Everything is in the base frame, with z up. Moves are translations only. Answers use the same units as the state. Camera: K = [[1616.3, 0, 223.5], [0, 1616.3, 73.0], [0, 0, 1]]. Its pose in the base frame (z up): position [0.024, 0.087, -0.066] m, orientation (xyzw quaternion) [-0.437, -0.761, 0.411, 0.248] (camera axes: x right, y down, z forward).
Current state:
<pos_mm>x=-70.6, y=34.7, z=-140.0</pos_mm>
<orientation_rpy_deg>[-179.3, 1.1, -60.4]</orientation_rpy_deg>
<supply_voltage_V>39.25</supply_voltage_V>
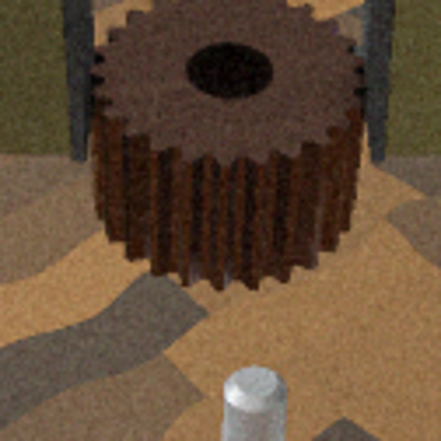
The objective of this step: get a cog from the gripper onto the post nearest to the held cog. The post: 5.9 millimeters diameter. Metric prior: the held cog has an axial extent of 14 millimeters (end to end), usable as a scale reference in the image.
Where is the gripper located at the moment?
x=-70.6, y=34.7, z=-140.0
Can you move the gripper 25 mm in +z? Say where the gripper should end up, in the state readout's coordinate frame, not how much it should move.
x=-70.6, y=34.7, z=-115.0
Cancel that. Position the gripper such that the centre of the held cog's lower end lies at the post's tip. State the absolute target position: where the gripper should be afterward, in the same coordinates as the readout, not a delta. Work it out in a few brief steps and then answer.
Now at x=-70.6, y=34.7, z=-140.0
Move by x=-0.9, y=3.3, z=-20.6
x: -70.6 - 0.9 = -71.5
y: 34.7 + 3.3 = 38.0
z: -140.0 - 20.6 = -160.6
Final answer: x=-71.5, y=38.0, z=-160.6
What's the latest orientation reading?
[-179.3, 1.1, -60.4]
